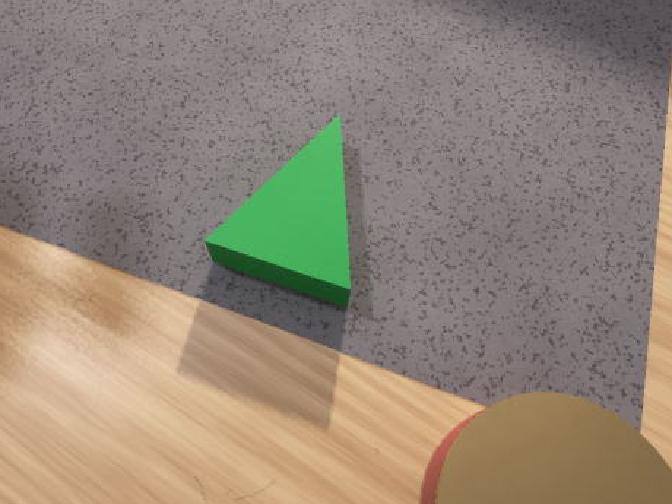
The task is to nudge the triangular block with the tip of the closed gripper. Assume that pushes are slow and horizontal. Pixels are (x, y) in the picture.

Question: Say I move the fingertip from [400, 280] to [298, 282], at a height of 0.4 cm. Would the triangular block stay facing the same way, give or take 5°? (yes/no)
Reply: no
